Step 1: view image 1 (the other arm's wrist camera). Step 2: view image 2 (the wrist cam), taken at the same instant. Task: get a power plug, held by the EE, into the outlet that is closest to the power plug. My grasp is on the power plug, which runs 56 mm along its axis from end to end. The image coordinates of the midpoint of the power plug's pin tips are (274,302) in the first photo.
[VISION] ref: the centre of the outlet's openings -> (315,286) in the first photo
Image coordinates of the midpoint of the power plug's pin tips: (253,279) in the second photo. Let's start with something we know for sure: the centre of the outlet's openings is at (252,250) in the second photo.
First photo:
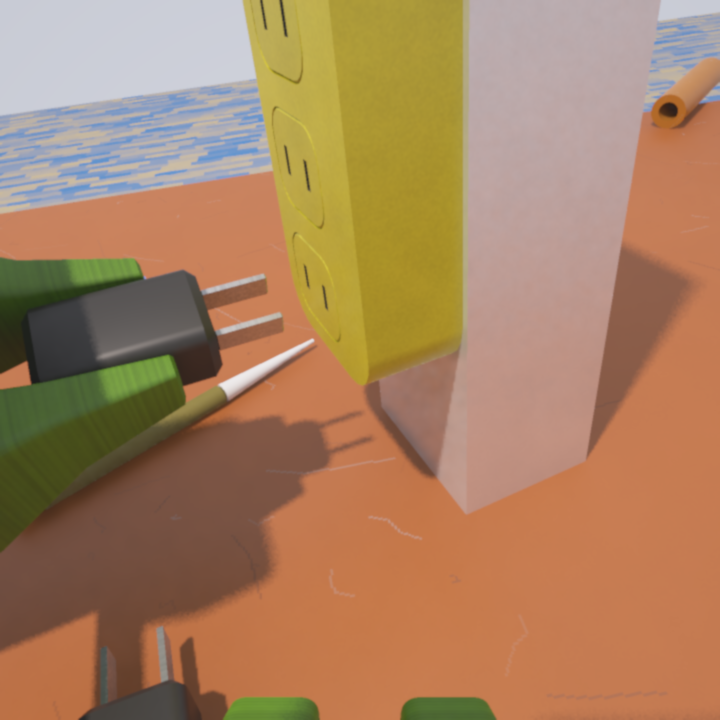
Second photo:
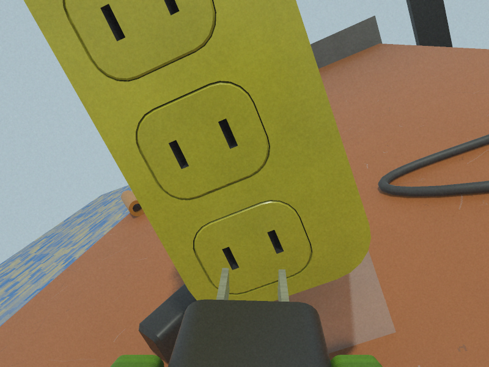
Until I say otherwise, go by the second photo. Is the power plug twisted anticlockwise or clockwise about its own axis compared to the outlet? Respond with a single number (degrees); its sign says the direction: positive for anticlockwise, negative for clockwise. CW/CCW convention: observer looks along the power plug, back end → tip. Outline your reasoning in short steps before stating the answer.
Across its tip, its midline runs from (222,278) to (284,280)
Matched to the outlet, that would run from (225,288) to (282,269)
So it's rolled about 23° clockwise
=> -23
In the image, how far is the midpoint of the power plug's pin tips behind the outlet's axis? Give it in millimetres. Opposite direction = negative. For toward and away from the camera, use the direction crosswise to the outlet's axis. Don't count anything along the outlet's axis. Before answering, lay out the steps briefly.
The second photo: tip at (253,279), outlet at (252,250)
The first photo: tip at (274,302), outlet at (315,286)
Let g be the gap along the axis, d the offset away from the second photo's camera, and s the offset to the right in the second photo
s ≈ -0.1 mm
In the second photo it looks 6.5 mm out along the axis: 0.51 g + 0.86 d = 6.5
In the first photo it looks 10.8 mm out along the axis: 0.97 g + 0.2 d - 0.16 s = 10.8
Solving: g = 10.9 mm, d = 1.1 mm
=> 1.1
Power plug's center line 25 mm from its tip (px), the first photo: (173,330)
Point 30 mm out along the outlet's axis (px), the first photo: (198,322)
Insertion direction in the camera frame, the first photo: [0.91, -0.32, 0.28]
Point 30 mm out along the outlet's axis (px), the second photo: (256,340)
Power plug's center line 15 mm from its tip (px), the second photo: (252,329)
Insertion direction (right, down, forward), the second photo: [0.00, -0.32, 0.95]
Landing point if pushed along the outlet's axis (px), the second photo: (252,254)
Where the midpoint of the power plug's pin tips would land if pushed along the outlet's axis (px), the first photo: (315,289)
